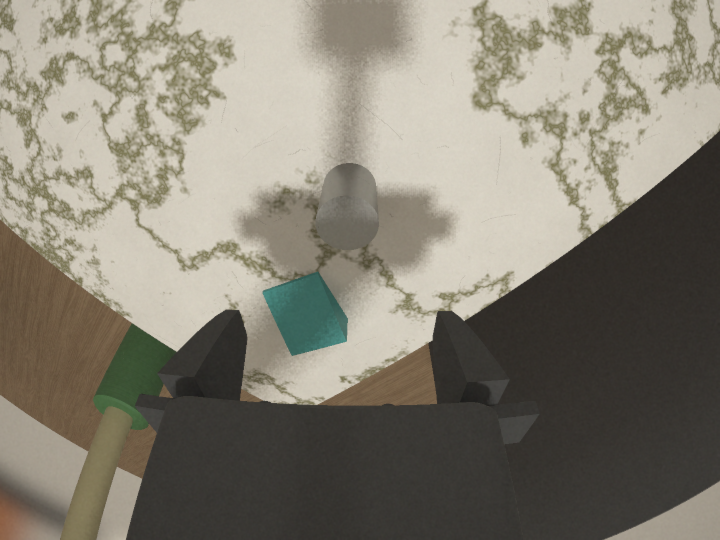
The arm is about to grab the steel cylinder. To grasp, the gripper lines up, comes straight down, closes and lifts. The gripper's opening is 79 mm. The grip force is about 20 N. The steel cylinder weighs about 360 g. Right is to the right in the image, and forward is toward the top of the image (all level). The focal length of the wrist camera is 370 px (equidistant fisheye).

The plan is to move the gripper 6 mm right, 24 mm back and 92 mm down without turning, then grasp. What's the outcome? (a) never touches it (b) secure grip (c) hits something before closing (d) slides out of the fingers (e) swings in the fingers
d

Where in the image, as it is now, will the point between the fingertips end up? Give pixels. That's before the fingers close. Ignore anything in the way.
(356, 245)

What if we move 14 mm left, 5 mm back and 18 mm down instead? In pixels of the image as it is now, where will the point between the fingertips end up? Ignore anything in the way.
(308, 303)

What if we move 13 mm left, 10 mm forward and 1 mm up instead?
(303, 309)

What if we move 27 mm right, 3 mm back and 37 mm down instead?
(397, 274)

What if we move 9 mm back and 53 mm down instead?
(343, 264)

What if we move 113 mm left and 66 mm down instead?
(158, 238)

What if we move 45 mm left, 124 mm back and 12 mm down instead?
(282, 432)

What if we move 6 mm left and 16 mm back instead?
(325, 350)

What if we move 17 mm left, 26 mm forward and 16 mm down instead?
(293, 250)
